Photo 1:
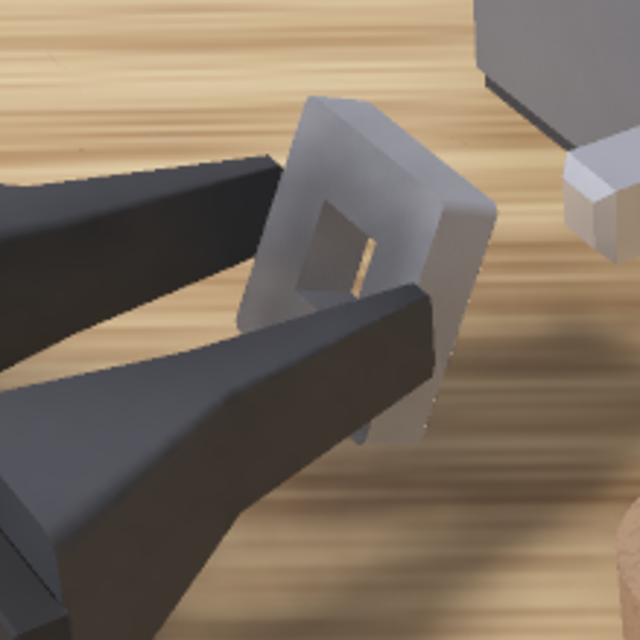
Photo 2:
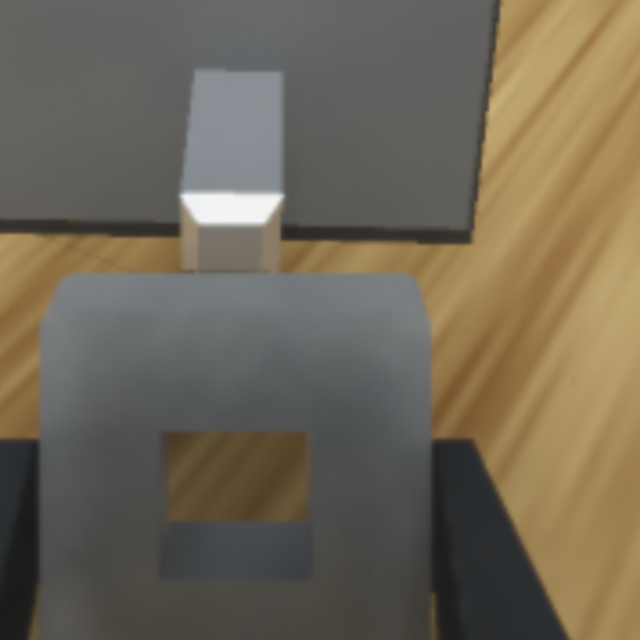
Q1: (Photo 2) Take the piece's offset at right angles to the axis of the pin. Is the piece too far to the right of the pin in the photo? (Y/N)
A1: Y
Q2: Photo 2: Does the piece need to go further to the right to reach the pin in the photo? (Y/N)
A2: N
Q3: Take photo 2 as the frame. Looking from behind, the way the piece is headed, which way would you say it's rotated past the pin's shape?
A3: Counterclockwise.
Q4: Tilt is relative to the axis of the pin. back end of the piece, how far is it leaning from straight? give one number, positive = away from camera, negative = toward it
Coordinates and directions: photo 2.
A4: -24.2°
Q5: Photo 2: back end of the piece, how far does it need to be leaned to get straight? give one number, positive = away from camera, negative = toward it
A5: +24.2°
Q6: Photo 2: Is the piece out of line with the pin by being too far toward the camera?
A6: Yes
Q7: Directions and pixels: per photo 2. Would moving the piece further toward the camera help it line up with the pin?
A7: No
